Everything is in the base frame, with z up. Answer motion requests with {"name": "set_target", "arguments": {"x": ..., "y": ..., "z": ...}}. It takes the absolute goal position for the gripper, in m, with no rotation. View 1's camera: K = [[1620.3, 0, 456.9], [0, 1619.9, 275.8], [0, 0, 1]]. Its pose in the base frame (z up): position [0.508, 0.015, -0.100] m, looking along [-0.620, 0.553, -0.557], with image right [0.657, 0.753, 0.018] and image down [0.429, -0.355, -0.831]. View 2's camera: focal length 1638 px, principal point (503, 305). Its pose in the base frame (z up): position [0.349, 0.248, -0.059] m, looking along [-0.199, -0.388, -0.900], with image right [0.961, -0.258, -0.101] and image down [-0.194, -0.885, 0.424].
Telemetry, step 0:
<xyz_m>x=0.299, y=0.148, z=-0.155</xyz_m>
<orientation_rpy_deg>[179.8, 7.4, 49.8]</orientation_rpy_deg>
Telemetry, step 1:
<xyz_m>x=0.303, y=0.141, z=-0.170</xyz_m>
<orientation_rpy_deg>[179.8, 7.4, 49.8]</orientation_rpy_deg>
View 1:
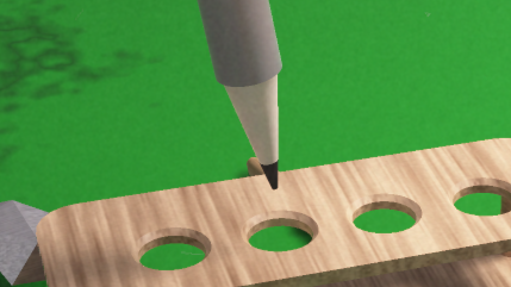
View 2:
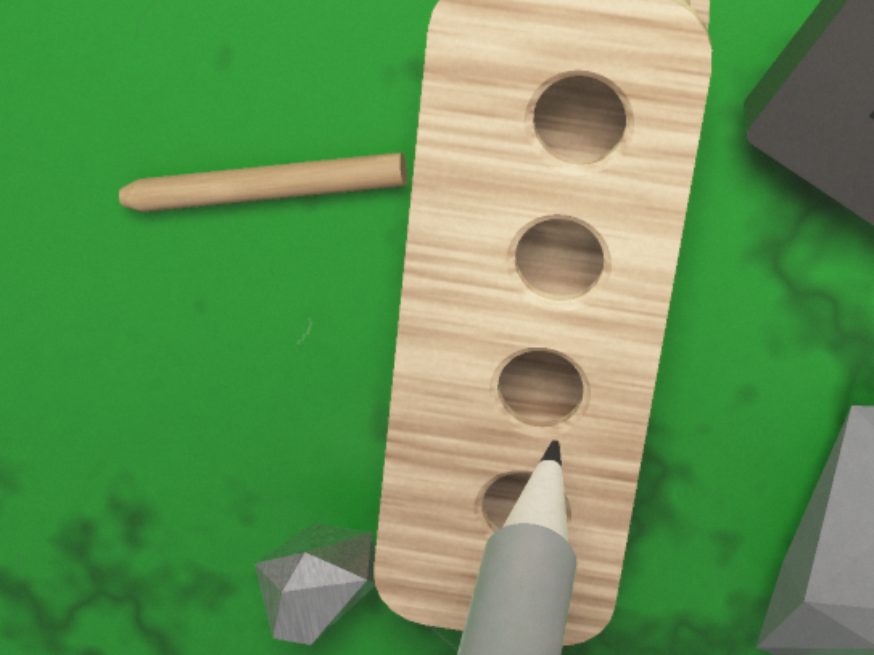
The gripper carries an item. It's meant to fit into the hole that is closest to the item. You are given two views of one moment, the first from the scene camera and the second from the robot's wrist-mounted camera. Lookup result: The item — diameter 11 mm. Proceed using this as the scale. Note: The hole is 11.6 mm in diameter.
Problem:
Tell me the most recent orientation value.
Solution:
[179.8, 7.4, 49.8]
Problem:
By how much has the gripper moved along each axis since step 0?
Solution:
x=0.004, y=-0.007, z=-0.015
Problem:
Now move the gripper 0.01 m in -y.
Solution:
{"name": "set_target", "arguments": {"x": 0.303, "y": 0.131, "z": -0.170}}
